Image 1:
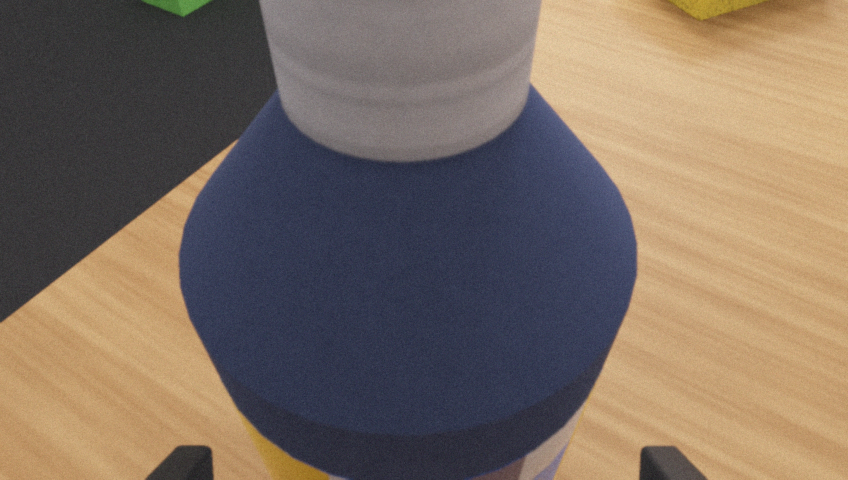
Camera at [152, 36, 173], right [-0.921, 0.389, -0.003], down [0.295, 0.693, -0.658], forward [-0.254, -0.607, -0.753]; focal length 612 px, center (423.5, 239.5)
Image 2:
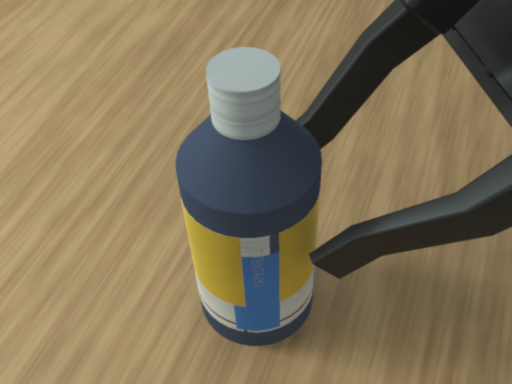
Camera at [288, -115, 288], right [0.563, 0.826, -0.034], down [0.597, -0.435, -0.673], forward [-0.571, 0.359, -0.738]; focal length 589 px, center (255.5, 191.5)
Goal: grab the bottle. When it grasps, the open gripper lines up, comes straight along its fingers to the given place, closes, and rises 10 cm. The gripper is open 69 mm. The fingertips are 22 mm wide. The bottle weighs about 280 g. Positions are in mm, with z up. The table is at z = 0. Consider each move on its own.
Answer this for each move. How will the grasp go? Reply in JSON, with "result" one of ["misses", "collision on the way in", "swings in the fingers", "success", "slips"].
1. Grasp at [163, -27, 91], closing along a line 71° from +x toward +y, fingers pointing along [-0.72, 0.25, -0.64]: {"result": "slips"}
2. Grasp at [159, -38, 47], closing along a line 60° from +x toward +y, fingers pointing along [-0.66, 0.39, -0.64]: {"result": "slips"}
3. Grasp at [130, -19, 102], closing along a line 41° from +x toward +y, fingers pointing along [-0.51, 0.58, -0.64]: {"result": "success"}
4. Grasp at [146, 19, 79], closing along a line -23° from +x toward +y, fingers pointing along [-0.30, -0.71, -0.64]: {"result": "misses"}
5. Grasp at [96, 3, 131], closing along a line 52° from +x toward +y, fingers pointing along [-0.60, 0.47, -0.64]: {"result": "success"}
